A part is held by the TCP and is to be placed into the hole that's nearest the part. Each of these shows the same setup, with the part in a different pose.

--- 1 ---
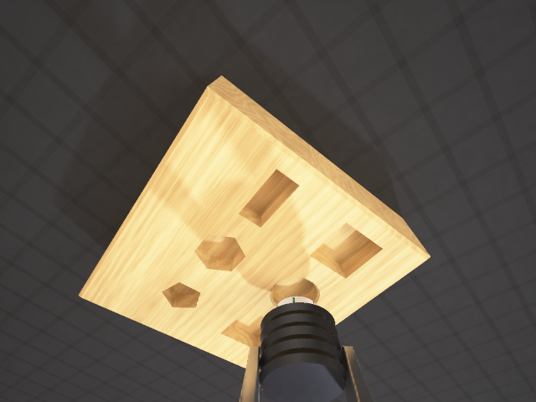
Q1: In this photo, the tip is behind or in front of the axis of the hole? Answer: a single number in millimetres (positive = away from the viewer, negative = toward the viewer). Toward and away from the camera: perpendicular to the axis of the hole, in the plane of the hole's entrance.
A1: 0.0
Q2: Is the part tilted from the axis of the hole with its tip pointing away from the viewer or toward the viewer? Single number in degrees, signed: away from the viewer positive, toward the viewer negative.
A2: 0
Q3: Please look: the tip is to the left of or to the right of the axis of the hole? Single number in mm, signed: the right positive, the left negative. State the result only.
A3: 0.0
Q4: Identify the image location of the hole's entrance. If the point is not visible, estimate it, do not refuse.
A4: [294, 295]

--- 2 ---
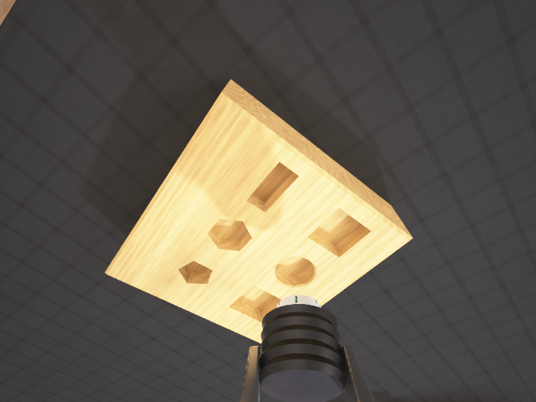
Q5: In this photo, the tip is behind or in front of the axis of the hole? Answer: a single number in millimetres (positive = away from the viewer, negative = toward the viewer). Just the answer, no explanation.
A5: -7.3
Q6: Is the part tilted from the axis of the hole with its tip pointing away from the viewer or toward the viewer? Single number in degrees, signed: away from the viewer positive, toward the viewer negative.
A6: -4
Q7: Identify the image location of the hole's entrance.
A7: [294, 272]

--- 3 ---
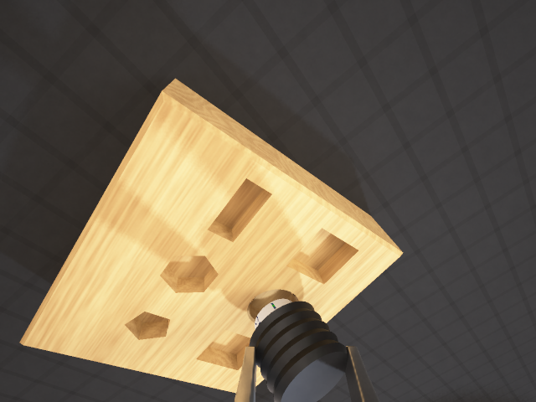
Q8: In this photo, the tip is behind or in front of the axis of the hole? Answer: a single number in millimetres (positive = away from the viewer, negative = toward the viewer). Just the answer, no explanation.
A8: +0.9
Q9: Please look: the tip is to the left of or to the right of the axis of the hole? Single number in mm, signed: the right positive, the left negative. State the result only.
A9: -0.3
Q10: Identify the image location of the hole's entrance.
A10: [273, 308]

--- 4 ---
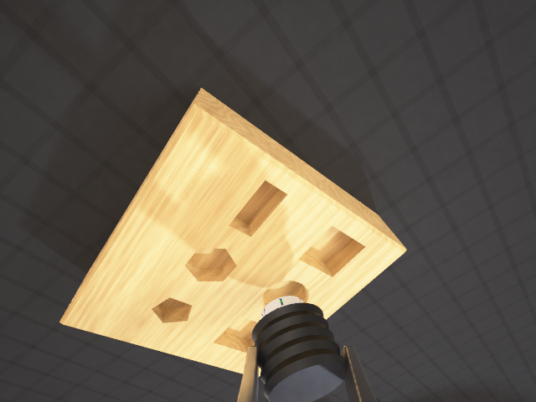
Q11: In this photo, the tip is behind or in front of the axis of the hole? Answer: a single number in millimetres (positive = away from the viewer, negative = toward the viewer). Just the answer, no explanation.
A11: -6.6
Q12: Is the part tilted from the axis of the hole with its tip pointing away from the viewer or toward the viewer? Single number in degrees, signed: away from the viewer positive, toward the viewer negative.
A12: -4
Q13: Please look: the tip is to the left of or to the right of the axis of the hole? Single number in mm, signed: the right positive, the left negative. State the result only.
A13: -2.4
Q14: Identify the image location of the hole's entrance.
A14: [285, 298]

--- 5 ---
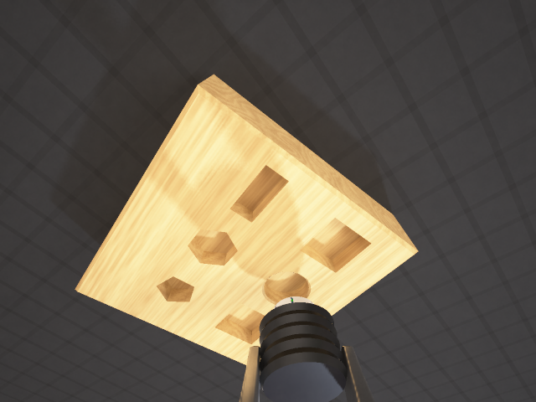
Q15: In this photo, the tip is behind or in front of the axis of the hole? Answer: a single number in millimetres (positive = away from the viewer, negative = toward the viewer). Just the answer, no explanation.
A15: +0.5
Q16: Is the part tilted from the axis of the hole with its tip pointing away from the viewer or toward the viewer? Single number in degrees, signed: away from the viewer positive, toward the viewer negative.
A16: 0
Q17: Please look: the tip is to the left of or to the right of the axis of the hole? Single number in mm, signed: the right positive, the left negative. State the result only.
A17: +3.0
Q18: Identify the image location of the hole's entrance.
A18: [286, 289]

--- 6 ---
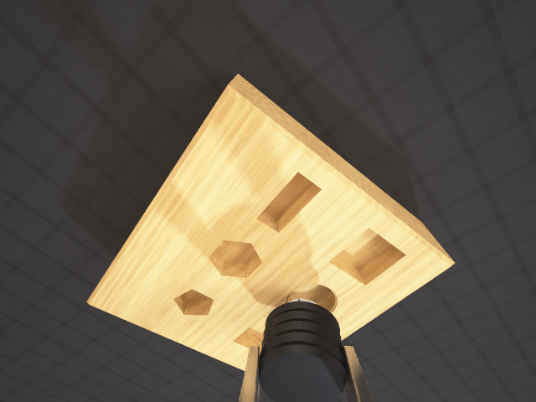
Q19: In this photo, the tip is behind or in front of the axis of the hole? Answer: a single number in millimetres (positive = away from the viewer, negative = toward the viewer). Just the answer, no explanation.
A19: +2.9
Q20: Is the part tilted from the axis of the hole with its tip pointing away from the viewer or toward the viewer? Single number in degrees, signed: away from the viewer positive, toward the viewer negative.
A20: +8
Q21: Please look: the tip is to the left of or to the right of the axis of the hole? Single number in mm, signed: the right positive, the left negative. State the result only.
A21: -5.0
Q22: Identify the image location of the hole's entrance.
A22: [311, 302]

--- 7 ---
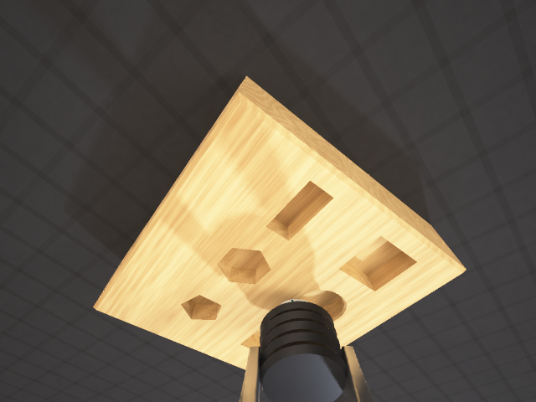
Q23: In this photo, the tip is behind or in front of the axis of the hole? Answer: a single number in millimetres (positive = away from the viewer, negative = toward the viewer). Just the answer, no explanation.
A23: +0.8
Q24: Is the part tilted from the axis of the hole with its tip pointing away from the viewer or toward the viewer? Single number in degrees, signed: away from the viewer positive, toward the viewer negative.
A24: +10
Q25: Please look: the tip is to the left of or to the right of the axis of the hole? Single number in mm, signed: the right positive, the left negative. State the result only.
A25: -11.5
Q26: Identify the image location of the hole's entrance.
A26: [320, 308]

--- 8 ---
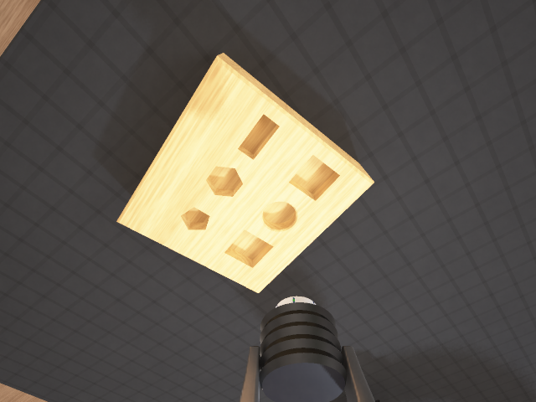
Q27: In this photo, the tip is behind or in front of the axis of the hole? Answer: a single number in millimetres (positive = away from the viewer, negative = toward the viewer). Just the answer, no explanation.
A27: +6.1
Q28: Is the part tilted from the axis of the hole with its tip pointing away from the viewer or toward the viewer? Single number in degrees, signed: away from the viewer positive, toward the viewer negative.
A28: 0
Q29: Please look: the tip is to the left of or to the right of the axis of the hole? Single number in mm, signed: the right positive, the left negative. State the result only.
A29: +2.2
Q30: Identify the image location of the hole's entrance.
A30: [279, 216]
